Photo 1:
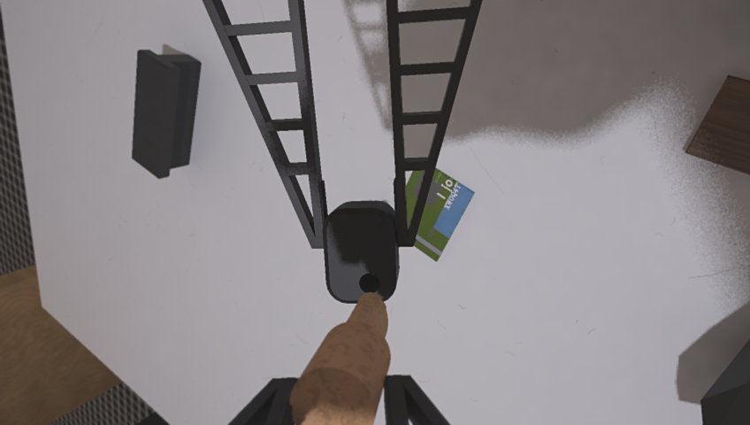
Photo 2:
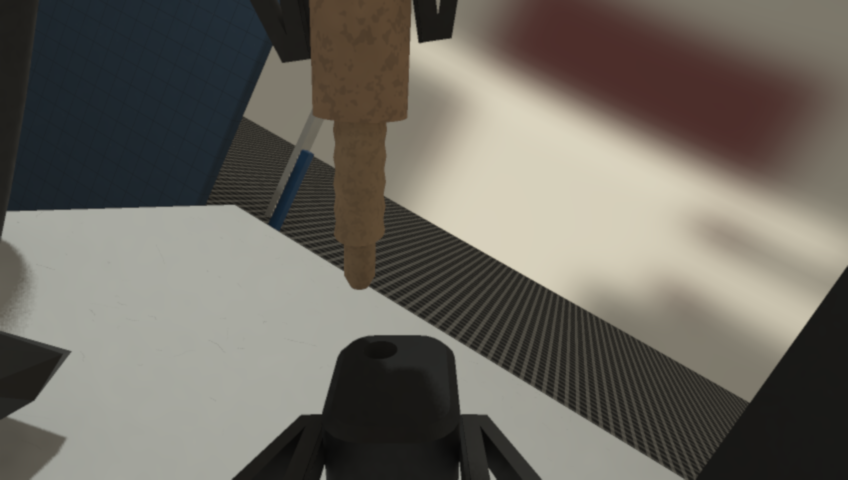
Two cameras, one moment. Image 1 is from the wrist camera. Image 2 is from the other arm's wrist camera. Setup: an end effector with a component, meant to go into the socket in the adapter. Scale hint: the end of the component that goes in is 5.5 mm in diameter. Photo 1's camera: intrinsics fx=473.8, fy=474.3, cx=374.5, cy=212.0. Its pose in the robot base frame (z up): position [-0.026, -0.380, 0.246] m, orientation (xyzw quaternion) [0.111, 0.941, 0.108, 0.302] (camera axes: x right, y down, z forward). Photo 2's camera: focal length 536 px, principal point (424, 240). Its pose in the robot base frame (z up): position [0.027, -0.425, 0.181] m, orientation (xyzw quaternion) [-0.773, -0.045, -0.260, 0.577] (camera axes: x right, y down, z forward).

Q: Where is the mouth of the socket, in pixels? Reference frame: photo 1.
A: (369, 283)
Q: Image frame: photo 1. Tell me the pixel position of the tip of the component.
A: (377, 305)
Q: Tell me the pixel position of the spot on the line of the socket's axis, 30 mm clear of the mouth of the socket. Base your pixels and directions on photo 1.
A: (353, 324)
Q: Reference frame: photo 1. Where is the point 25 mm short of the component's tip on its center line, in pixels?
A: (360, 344)
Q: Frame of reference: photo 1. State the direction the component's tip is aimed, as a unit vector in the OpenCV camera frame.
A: [0.16, -0.15, 0.97]
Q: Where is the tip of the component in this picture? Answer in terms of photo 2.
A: (359, 285)
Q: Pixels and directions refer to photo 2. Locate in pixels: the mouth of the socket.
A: (380, 349)
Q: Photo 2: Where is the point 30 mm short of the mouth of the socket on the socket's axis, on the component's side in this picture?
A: (375, 188)
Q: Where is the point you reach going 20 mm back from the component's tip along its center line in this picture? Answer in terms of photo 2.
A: (360, 176)
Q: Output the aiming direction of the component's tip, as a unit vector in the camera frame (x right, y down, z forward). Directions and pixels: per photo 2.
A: [-0.05, 0.93, 0.36]
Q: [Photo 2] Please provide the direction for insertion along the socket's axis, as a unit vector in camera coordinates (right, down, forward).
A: [0.00, 0.94, 0.34]
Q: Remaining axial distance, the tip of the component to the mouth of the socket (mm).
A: 11.5 mm
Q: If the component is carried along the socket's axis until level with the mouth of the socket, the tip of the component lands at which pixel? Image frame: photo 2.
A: (362, 342)
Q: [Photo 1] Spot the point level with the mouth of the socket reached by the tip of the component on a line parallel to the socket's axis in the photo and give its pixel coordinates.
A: (382, 291)
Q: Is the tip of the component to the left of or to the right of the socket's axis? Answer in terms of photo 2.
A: Left
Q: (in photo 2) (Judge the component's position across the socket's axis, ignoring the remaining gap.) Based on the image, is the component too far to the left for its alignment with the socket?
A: Yes
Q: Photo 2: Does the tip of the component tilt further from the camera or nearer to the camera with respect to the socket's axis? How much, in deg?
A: 1° further
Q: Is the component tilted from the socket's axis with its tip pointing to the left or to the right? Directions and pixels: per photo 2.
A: Left
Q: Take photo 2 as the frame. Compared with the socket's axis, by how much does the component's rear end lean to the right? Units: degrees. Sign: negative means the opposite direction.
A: 3
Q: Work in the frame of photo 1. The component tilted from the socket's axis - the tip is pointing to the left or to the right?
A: Right
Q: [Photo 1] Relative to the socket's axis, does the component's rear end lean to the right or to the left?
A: Left
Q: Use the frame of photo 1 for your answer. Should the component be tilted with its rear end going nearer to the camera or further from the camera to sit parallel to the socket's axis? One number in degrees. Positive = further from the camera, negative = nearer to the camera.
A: 0
